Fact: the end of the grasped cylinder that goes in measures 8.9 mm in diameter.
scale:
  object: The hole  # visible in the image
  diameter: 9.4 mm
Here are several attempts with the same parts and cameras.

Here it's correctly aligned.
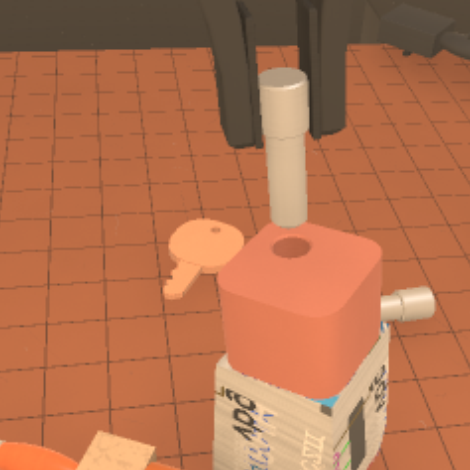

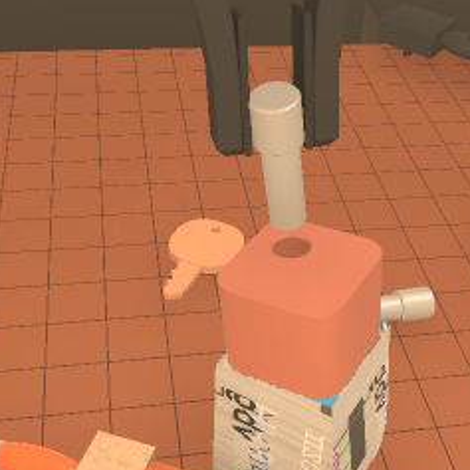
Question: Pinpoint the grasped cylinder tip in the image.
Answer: (288, 221)
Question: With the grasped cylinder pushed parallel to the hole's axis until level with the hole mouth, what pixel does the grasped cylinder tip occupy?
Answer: (289, 241)

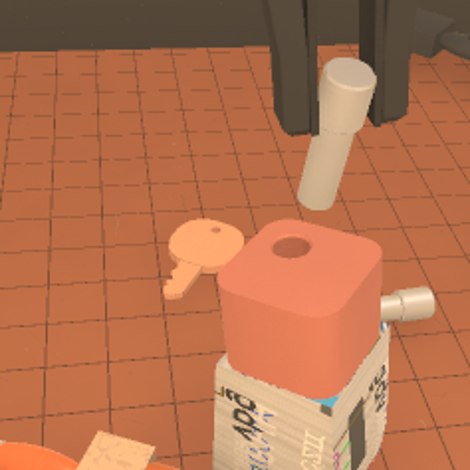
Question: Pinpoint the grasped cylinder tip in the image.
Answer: (314, 200)
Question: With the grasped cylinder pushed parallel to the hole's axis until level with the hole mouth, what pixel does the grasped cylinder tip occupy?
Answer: (316, 241)

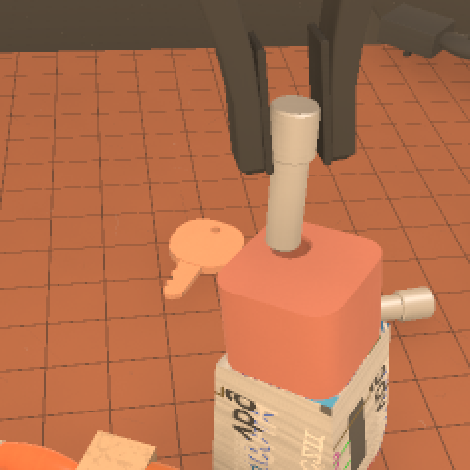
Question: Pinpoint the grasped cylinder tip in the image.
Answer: (282, 244)
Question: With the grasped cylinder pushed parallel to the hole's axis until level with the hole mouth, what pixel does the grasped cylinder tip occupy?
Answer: (282, 246)

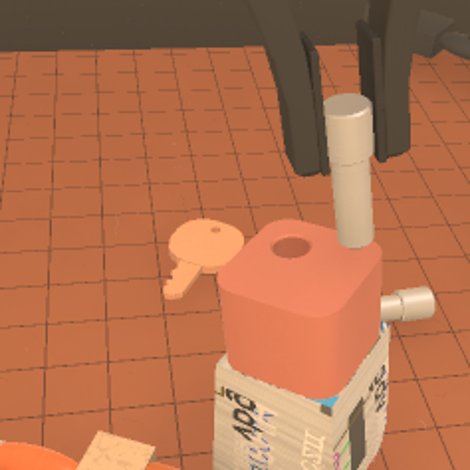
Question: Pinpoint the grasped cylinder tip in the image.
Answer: (356, 240)
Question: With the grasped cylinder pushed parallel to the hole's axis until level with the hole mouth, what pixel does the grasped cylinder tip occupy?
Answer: (356, 245)

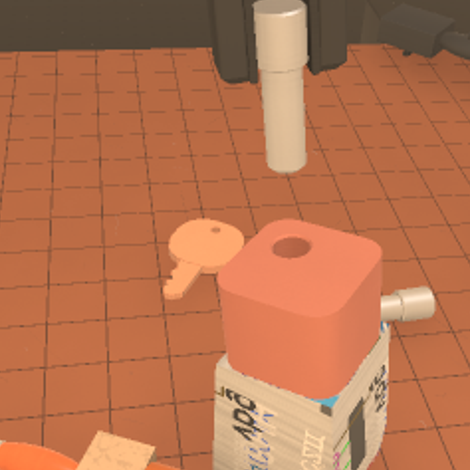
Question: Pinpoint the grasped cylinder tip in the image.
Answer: (287, 166)
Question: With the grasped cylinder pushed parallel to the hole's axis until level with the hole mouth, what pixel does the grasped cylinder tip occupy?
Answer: (291, 251)

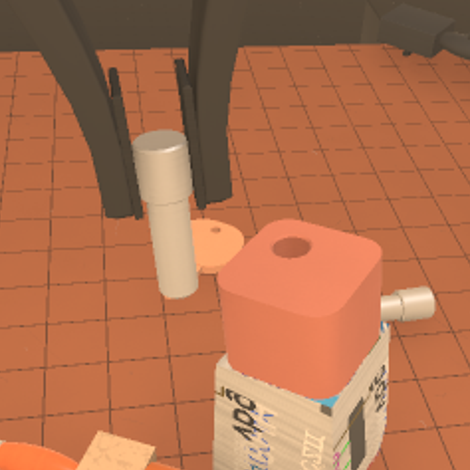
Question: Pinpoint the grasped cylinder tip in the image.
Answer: (179, 290)
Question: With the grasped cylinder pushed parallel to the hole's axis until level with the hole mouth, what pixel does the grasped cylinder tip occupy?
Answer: (180, 299)

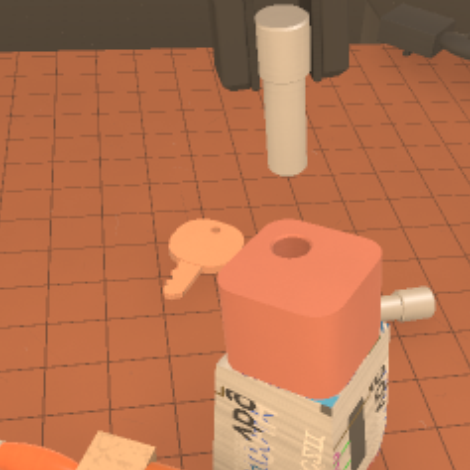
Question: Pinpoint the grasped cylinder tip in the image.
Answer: (287, 168)
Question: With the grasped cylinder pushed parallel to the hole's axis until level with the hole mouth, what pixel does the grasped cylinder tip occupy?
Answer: (292, 248)
